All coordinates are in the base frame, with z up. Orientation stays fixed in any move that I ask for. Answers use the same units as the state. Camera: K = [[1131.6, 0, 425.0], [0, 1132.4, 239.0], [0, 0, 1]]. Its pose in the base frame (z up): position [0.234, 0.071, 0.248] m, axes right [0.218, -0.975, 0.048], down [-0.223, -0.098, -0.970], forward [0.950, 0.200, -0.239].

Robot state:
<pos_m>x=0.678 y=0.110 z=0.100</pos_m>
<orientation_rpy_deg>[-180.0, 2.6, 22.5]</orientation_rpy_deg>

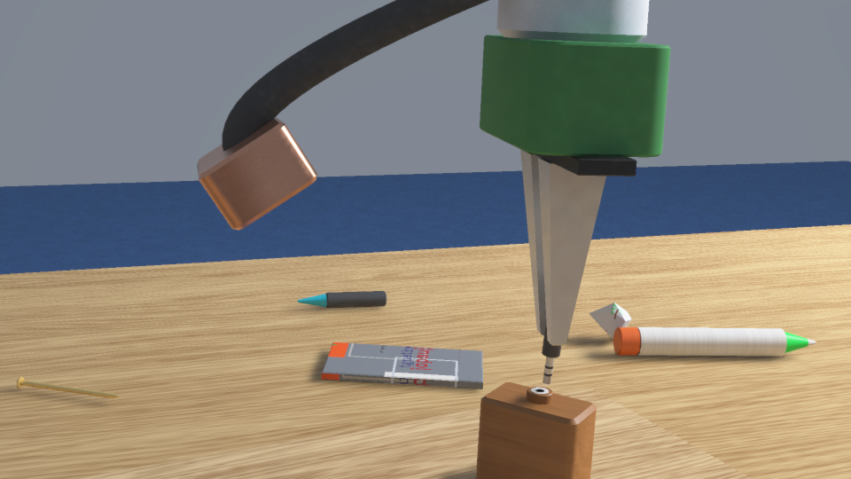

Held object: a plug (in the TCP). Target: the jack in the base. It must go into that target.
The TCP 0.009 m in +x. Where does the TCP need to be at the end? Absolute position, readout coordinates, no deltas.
x=0.687 y=0.110 z=0.100
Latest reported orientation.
[-180.0, 2.6, 22.5]
